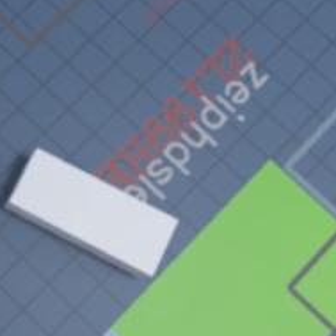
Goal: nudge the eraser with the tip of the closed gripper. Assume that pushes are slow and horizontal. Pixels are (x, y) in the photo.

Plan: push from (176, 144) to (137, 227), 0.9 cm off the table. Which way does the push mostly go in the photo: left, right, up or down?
down

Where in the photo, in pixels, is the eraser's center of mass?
(89, 213)

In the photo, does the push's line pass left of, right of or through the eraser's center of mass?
Right of it

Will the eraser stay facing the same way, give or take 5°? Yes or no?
No
